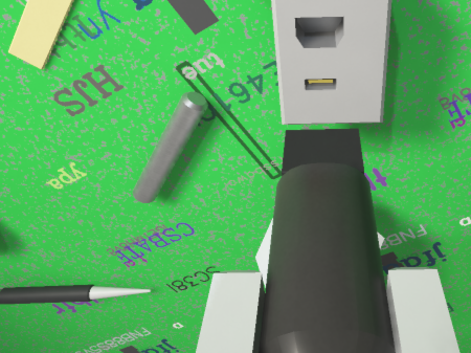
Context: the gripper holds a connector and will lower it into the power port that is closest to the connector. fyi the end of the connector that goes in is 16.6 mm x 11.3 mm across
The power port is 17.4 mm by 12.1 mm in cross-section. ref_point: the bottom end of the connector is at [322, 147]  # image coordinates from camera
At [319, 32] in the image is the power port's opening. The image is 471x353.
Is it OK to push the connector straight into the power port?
Yes. It's lined up and straight, so guide it straight in.
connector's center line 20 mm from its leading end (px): [323, 213]
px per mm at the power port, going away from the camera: 2.6
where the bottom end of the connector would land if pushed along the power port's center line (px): [319, 33]
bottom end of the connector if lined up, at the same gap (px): [322, 146]
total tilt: 0 deg
